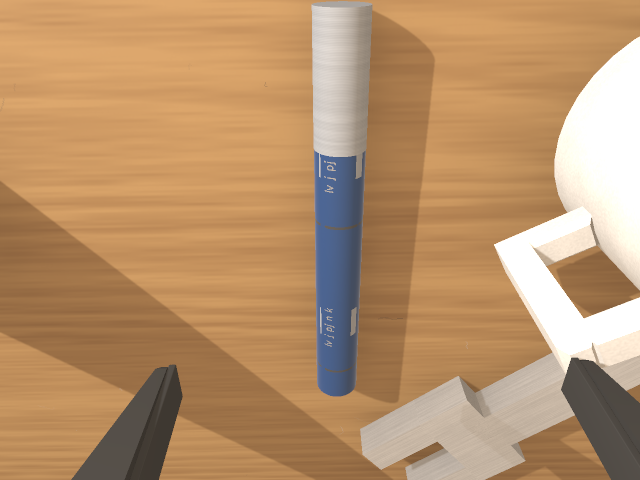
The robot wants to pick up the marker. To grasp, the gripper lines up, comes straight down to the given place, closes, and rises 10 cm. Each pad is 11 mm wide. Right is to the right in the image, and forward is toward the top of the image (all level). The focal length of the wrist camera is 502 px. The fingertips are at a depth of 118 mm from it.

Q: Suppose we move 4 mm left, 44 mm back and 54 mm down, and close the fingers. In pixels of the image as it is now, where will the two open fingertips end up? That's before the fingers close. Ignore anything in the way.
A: [219, 356] and [463, 352]

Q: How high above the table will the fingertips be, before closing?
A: 16 mm

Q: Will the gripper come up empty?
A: Yes

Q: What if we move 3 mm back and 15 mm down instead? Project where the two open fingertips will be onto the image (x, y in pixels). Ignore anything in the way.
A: [192, 346] and [536, 340]
